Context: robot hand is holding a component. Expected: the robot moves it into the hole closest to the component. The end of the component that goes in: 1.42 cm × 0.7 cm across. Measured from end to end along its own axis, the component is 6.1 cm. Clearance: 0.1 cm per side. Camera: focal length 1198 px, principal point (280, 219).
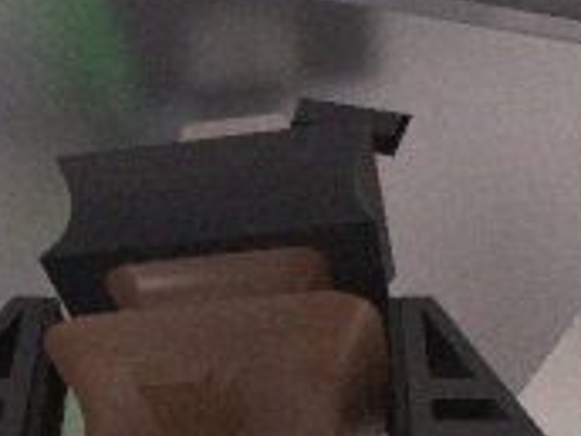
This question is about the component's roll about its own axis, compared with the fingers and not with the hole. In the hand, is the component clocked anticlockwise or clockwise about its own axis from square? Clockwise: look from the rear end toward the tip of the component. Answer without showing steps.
Anticlockwise

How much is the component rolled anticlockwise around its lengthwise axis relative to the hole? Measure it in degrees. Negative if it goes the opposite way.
22
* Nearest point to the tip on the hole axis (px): (349, 147)
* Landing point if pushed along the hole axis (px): (238, 115)
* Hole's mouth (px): (348, 127)
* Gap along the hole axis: 4 mm

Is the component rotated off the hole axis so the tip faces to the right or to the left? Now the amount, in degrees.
1° left

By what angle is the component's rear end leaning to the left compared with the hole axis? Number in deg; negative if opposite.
-1

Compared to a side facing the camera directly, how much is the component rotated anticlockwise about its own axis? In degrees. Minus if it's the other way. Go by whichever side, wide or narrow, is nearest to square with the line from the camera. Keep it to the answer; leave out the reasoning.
13

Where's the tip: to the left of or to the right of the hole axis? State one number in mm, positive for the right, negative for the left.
-15

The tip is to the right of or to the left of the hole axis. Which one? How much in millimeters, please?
15 mm left

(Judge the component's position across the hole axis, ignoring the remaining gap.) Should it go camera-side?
No.

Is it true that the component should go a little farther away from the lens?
Yes
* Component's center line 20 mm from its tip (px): (234, 250)
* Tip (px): (237, 135)

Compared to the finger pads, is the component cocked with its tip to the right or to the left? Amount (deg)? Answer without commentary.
0°
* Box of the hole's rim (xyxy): [285, 96, 412, 156]

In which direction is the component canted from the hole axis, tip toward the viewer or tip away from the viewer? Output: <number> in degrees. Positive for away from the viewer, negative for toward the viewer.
1
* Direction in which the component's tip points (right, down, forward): [0.00, -0.77, 0.63]
